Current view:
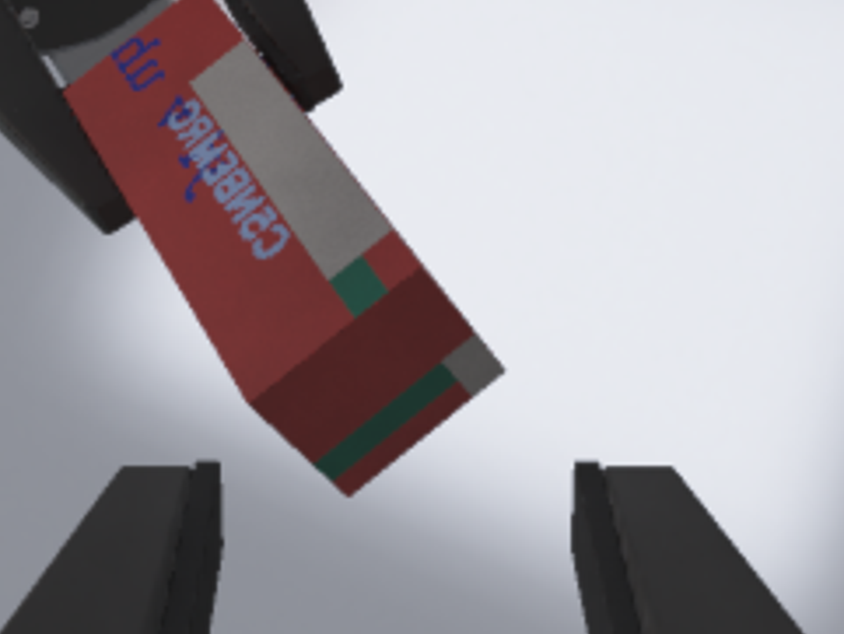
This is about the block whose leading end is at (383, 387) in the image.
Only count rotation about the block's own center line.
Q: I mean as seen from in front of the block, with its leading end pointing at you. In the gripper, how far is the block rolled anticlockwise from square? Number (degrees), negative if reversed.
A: 9
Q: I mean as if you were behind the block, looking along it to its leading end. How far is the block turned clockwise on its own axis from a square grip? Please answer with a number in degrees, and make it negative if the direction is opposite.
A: 9
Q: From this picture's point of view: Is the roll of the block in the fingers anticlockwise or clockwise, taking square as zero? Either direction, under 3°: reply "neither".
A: Anticlockwise
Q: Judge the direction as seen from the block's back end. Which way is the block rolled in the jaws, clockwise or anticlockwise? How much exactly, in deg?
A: Clockwise, 9°
